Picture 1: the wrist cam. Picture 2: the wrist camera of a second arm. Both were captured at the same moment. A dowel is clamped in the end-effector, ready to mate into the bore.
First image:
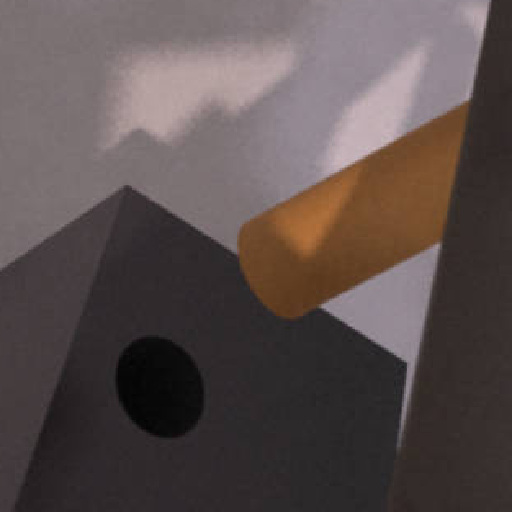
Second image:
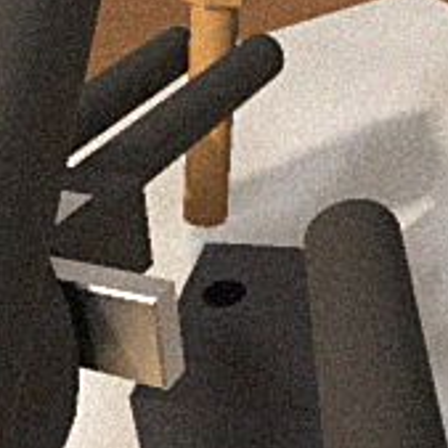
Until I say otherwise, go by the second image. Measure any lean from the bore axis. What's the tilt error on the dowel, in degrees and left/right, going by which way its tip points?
11° left

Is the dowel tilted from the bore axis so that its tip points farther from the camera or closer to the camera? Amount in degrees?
4° closer

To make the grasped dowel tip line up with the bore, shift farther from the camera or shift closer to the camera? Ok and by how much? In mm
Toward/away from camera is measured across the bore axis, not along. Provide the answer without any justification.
4.5 mm closer
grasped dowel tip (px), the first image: (273, 268)
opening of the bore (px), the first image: (161, 386)
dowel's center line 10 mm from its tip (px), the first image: (354, 224)
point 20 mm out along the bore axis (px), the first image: (290, 312)
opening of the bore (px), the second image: (224, 293)
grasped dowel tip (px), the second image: (205, 216)
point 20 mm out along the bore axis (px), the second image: (213, 226)
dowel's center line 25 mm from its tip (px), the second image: (209, 122)
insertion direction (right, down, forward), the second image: [0.14, 0.89, 0.44]
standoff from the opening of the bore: 20.2 mm
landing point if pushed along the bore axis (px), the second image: (216, 283)
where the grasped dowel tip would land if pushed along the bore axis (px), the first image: (145, 344)

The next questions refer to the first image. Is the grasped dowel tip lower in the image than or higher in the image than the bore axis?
higher

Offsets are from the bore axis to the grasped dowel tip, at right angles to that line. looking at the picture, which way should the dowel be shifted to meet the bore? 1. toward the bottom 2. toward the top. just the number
1
